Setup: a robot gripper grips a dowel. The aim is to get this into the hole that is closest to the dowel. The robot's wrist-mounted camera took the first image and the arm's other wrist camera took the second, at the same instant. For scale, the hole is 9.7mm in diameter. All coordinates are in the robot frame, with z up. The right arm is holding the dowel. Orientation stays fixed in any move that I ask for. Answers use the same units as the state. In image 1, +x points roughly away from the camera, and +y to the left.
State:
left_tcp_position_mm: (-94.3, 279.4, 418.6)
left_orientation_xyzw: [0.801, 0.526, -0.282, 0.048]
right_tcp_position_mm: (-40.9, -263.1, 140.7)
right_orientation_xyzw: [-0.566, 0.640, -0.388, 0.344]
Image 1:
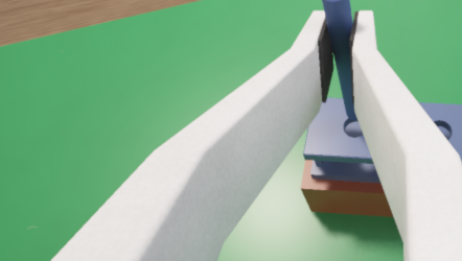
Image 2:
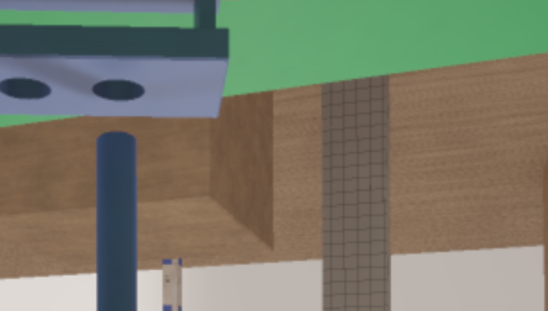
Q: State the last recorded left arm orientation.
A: [0.801, 0.526, -0.282, 0.048]
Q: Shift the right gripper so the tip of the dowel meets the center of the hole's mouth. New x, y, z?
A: (-43.1, -262.3, 132.7)
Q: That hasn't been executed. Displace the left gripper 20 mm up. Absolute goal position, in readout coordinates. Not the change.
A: (-94.3, 279.4, 438.6)
